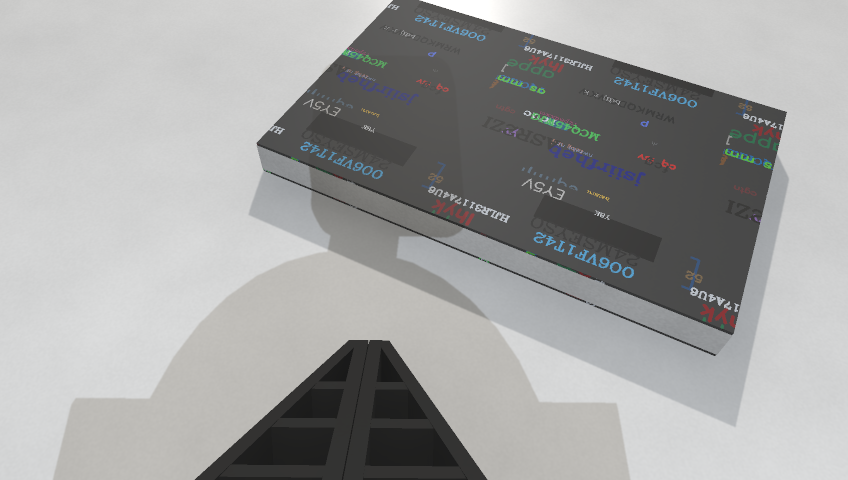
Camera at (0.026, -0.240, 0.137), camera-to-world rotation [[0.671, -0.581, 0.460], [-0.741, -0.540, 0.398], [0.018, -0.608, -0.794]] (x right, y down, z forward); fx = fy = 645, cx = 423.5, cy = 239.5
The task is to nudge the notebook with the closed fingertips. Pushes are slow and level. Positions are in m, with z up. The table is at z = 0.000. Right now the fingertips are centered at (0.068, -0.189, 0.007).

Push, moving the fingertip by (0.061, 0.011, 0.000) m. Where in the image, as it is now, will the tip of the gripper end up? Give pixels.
(497, 190)

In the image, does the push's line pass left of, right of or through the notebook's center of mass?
Through it

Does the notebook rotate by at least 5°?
No
